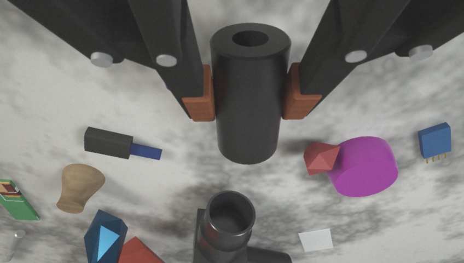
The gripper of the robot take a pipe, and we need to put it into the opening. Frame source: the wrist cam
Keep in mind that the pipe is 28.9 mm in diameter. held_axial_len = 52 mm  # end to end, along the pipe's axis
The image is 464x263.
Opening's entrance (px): (231, 211)
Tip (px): (247, 141)
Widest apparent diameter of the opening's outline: 45 px
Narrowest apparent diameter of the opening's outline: 39 px
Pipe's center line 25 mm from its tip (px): (248, 100)
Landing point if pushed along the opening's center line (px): (224, 211)
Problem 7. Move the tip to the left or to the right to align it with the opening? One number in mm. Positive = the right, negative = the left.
5
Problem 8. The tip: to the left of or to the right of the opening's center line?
Left
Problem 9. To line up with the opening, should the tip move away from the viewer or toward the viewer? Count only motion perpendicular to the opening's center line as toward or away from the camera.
Away
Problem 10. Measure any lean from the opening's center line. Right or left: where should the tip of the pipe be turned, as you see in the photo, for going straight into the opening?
left
